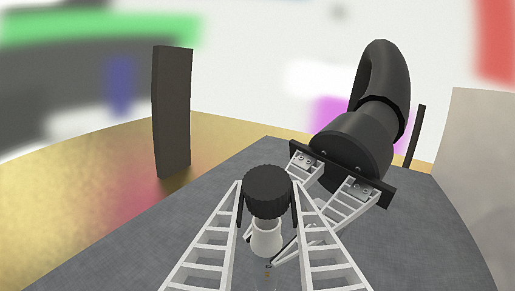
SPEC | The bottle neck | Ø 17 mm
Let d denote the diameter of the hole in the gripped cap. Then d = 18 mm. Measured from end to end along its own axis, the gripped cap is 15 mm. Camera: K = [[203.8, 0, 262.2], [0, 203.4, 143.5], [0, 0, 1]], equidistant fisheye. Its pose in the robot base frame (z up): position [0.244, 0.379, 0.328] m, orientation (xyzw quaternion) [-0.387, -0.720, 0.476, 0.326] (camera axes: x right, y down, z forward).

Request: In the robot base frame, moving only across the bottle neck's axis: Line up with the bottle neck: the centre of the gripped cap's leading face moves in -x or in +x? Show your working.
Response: Move right ≈ -0.7 mm, along [-0.47, 0.88, 0.10]
Move away from the camera ≈ 3.2 mm, along [-0.86, -0.48, 0.19]
x: -0.7 × -0.47 + 3.2 × -0.86 = -2.4 mm
Answer: -x
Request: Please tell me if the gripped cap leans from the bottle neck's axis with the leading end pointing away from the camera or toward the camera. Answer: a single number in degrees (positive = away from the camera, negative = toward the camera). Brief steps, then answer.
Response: If it were straight, the gripped cap would be seen about 43° from end-on
It's seen about 36° from end-on
Its back end leans 43 - 36 = 7° toward the camera, so its leading end points away from the camera
Answer: +7
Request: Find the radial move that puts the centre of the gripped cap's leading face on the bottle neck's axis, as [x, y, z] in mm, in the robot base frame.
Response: [-2.4, -2.2, 0.5]
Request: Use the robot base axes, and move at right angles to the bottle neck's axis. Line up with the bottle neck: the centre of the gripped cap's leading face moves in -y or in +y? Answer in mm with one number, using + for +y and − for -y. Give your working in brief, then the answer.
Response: Move right ≈ -0.7 mm, along [-0.47, 0.88, 0.10]
Move away from the camera ≈ 3.2 mm, along [-0.86, -0.48, 0.19]
y: -0.7 × 0.88 + 3.2 × -0.48 = -2.2 mm
Answer: -2.2
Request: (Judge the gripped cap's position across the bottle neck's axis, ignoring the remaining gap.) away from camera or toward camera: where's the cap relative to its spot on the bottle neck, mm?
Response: toward camera, 3.2 mm
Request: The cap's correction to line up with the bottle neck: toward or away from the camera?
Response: Away
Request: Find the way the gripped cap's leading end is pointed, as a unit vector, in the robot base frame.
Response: [-0.35, 0.00, -0.94]
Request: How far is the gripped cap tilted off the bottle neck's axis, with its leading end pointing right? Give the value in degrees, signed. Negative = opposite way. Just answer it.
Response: +4
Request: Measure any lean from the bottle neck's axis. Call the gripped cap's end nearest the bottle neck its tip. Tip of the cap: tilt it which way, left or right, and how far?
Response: 4° to the left
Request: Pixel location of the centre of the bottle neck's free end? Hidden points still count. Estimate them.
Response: [266, 220]
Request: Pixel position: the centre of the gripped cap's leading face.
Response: [268, 201]
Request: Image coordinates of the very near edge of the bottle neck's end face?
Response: [266, 232]
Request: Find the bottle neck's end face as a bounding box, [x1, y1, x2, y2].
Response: [251, 209, 281, 232]
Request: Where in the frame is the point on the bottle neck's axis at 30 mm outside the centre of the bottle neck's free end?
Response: [266, 181]
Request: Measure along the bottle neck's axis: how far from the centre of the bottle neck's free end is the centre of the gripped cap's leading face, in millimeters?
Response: 19.9 mm
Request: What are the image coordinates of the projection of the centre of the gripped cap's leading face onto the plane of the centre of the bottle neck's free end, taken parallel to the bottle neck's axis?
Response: [267, 225]
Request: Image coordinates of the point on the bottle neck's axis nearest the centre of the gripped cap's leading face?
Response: [266, 196]
